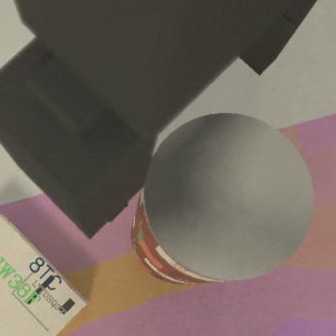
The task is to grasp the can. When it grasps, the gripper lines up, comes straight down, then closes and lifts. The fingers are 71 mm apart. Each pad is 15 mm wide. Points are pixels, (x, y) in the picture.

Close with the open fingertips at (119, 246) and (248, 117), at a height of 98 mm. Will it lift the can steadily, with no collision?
Yes
